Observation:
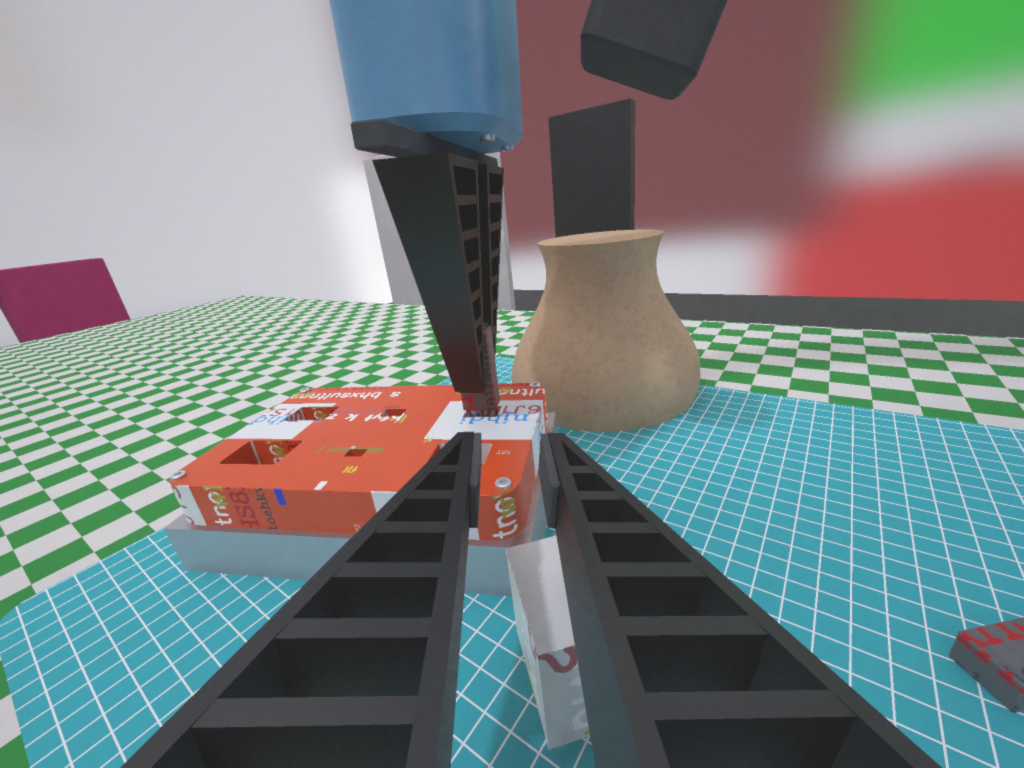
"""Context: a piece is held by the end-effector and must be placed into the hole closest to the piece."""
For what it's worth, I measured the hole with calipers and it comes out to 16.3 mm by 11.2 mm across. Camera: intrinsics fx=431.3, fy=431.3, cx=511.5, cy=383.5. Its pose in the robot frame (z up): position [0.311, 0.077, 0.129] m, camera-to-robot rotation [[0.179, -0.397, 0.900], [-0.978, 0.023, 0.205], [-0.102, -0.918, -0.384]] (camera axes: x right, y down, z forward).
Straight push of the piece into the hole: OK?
Yes. It's lined up and straight, so slide it straight in.
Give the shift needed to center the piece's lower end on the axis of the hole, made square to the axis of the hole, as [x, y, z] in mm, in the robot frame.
[0.0, 0.3, 0.0]
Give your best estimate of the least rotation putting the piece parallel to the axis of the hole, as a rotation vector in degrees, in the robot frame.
[0, 0, 0]
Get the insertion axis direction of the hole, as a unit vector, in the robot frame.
[0.00, 0.00, -1.00]
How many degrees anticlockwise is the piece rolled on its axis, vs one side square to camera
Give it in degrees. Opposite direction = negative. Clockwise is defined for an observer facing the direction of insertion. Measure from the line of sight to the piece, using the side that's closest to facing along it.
-18
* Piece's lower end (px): x=482, y=406
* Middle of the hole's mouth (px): x=482, y=411
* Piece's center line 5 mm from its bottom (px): x=480, y=396
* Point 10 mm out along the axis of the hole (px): x=479, y=392
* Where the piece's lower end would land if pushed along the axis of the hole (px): x=483, y=411
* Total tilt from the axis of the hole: 0°
